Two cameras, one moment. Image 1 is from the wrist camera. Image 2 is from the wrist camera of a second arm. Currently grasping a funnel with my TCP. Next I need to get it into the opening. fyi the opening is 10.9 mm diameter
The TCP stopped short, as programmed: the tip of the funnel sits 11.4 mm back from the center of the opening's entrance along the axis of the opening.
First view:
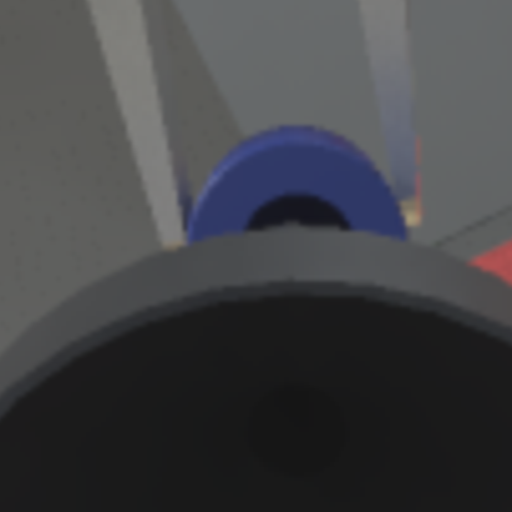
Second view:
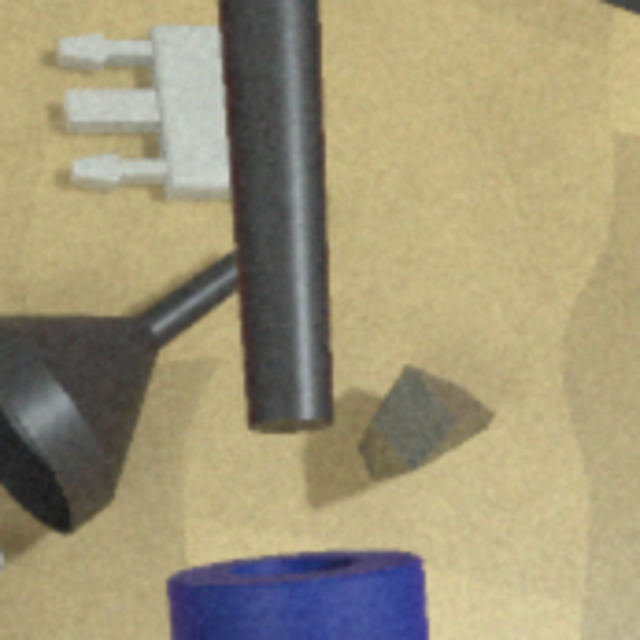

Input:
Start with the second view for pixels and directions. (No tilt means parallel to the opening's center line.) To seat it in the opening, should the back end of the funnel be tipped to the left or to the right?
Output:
left

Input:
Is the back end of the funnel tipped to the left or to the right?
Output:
right

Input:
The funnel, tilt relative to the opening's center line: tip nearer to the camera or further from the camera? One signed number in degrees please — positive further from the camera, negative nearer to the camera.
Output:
-11

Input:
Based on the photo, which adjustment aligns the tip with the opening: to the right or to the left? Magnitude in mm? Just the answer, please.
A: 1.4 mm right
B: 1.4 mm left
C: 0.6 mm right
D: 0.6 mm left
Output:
D

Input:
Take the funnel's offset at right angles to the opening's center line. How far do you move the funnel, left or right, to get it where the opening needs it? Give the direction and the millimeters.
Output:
0.6 mm left

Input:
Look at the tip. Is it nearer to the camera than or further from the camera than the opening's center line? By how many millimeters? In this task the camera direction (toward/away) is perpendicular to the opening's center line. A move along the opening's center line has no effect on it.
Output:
Nearer, 0.2 mm
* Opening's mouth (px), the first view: [298, 249]
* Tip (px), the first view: [291, 261]
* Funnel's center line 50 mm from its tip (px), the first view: [297, 475]
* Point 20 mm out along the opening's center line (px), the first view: [298, 271]
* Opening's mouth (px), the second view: [294, 566]
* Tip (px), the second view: [290, 426]
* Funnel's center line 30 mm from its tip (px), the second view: [272, 71]
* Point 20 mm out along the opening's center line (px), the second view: [274, 320]
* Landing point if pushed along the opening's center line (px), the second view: [302, 565]
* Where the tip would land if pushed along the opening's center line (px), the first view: [291, 249]
